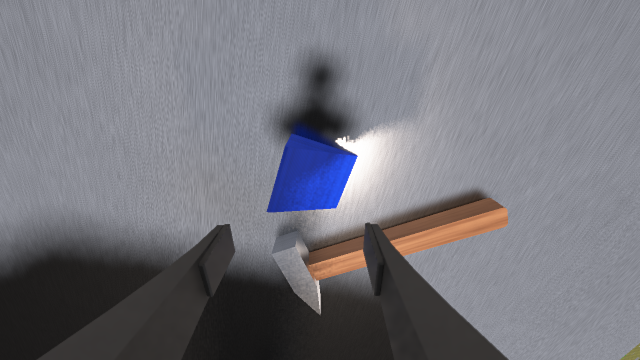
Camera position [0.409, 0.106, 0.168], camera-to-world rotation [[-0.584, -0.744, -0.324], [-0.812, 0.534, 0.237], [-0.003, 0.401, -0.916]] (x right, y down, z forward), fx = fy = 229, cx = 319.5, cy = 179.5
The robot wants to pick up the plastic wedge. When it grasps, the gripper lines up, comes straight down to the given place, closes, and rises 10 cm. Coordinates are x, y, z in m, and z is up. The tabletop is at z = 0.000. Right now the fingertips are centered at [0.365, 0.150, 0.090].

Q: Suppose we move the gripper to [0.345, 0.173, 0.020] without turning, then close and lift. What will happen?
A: It slips out as the fingers close.

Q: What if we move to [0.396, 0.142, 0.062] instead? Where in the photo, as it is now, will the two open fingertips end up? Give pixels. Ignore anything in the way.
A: [219, 151] and [334, 150]

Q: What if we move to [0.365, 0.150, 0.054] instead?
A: [255, 197] and [352, 196]

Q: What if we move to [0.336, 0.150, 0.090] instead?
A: [277, 279] and [396, 278]
